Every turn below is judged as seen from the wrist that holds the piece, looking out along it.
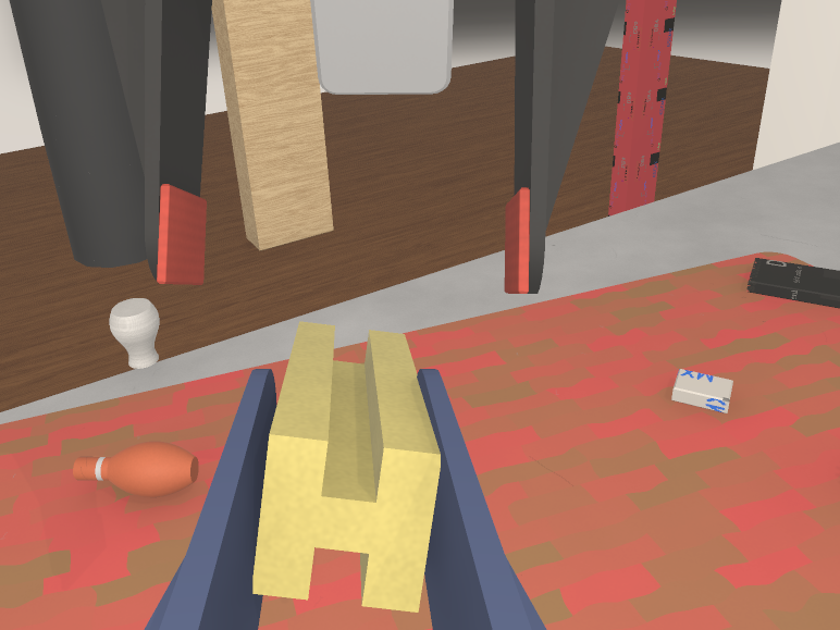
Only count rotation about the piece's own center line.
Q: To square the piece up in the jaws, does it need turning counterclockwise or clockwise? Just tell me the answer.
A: Counterclockwise
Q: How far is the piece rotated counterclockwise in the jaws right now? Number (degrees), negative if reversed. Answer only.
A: -7
